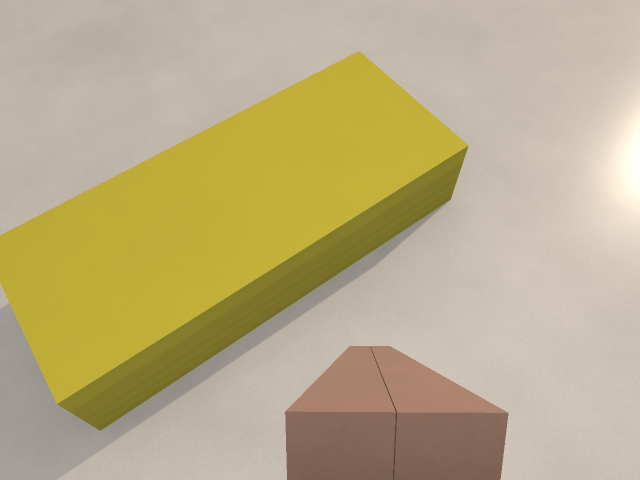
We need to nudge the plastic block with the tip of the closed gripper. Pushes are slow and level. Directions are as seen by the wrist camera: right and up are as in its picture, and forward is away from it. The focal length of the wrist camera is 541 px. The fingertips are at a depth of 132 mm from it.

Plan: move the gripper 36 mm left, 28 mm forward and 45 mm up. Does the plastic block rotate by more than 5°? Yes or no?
No

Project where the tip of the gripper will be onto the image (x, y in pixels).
(238, 196)

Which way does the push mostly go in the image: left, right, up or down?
up

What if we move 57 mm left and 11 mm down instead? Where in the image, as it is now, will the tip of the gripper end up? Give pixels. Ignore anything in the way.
(134, 415)

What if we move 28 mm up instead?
(367, 256)

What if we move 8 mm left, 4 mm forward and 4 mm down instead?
(335, 384)

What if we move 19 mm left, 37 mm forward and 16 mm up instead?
(296, 291)

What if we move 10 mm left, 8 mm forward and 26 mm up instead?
(329, 262)
